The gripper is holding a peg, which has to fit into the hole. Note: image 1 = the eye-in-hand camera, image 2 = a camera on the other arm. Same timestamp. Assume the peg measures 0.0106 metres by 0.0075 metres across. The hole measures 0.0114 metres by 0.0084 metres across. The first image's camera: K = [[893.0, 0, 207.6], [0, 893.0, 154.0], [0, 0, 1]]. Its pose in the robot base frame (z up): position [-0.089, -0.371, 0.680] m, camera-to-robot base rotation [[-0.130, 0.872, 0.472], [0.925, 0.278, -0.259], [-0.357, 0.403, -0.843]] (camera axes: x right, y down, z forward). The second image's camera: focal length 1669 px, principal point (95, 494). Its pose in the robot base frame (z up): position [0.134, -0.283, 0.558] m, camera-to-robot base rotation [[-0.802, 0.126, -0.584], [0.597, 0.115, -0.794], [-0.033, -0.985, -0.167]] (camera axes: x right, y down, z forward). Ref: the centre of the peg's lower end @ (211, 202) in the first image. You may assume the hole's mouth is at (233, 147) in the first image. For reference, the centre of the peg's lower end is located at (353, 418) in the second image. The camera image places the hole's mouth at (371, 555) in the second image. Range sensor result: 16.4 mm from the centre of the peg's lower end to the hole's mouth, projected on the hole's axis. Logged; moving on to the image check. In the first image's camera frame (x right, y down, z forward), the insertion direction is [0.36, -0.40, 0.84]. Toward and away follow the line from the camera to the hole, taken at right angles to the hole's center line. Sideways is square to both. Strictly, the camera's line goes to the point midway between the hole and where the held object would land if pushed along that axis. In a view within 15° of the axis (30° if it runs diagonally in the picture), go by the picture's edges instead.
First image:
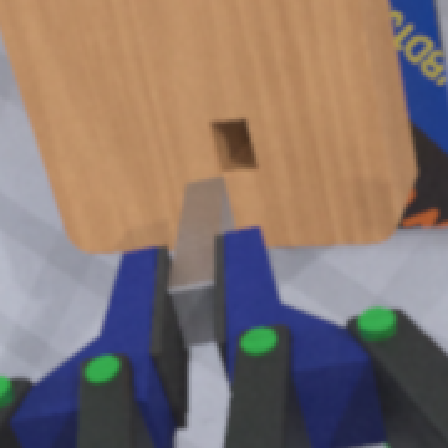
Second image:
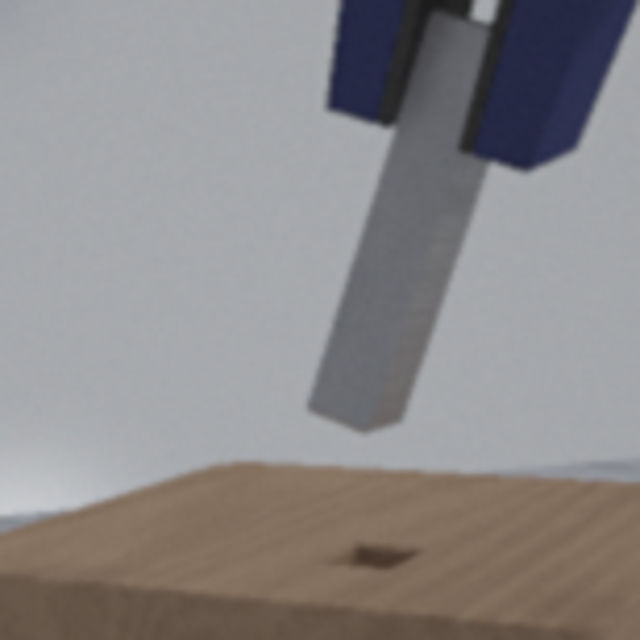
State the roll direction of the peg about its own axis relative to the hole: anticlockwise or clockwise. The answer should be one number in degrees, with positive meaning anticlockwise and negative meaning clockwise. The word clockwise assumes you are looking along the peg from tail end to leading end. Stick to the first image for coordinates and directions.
0.0
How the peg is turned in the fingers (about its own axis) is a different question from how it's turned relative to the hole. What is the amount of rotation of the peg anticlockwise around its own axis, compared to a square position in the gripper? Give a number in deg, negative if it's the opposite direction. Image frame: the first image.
0.0
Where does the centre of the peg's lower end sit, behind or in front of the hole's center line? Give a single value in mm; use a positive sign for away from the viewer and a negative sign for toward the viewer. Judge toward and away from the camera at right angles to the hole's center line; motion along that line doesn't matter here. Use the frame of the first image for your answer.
3.2
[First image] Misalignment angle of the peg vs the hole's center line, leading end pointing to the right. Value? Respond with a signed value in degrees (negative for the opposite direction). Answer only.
-12.0
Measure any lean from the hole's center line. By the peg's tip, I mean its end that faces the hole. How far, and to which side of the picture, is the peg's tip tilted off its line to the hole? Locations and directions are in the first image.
12.0° to the left
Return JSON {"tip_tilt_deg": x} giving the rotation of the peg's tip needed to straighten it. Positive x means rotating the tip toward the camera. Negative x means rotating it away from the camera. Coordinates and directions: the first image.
{"tip_tilt_deg": 15.0}
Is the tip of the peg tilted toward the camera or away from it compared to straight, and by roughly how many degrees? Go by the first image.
Away from the camera, 15.0°
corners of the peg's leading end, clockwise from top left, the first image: (188, 183), (222, 177), (232, 221), (200, 227)
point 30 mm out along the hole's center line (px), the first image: (178, 212)
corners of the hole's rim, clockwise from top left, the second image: (317, 562), (355, 543), (423, 548), (387, 568)
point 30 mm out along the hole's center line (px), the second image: (369, 292)
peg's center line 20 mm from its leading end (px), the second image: (411, 244)
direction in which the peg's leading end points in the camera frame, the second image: [-0.26, 0.91, 0.31]
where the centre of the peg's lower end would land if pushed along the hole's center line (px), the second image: (354, 563)
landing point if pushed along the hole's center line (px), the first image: (238, 168)
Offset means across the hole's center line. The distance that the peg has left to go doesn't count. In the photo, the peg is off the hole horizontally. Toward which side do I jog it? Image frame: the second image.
The right side
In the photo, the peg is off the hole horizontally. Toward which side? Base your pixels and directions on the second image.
The left side
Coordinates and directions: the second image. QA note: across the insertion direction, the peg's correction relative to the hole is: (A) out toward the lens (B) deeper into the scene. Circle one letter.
B
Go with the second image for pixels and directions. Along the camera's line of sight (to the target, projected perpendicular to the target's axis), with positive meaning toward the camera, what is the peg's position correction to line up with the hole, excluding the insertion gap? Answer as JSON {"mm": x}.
{"mm": -4.5}
